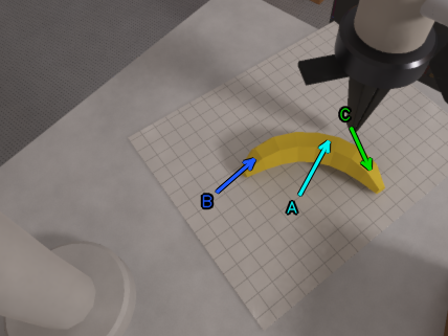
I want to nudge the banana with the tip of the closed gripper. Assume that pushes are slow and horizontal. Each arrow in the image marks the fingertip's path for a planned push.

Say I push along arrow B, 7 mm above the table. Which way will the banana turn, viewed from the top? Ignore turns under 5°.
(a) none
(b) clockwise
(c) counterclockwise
b
